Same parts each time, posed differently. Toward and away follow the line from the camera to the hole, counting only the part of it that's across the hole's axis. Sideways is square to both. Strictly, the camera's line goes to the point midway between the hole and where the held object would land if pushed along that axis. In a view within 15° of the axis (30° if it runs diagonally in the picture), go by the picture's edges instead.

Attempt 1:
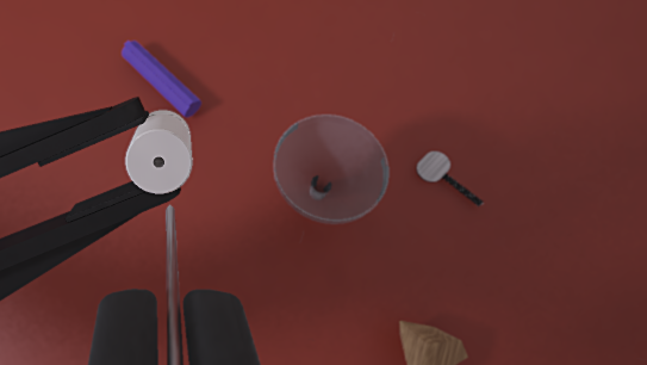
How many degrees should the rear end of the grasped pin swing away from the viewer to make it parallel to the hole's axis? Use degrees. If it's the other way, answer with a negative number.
0
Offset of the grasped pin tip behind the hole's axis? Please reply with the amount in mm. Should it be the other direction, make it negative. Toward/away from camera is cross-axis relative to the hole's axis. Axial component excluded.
+5.9

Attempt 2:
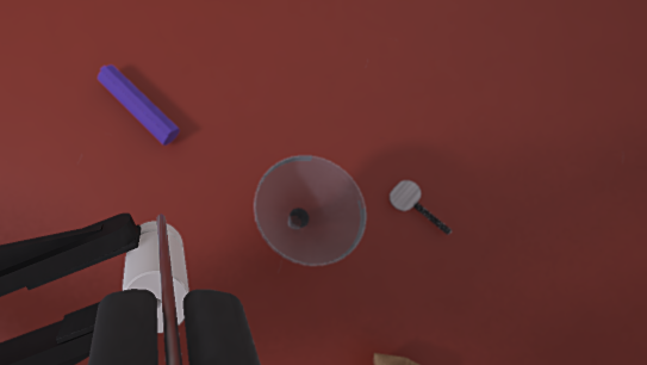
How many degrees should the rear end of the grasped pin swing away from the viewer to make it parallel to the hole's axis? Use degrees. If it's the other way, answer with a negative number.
+6
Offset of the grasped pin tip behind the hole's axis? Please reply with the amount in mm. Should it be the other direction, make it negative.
-22.6

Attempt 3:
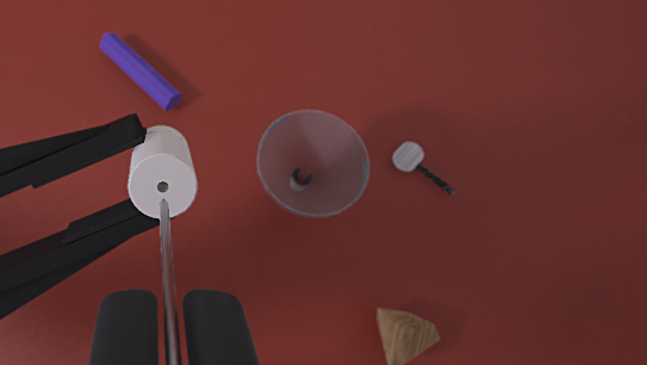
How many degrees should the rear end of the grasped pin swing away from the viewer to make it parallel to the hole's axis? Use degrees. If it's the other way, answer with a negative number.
0
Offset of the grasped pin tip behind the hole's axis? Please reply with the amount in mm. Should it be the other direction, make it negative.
0.0

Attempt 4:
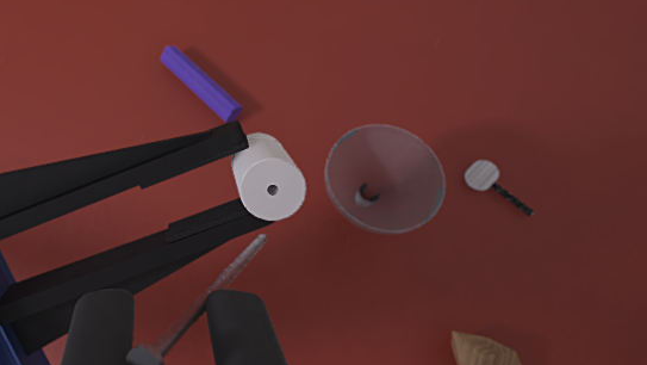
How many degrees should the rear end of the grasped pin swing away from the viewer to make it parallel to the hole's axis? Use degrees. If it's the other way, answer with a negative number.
+17
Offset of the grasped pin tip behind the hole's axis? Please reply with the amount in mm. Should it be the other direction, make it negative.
+1.7

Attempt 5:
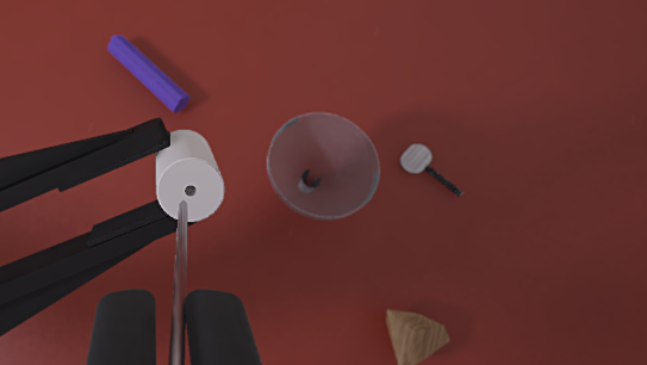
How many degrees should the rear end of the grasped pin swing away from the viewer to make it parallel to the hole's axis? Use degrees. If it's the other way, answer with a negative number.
+1
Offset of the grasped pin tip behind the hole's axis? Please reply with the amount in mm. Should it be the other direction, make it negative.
-1.5
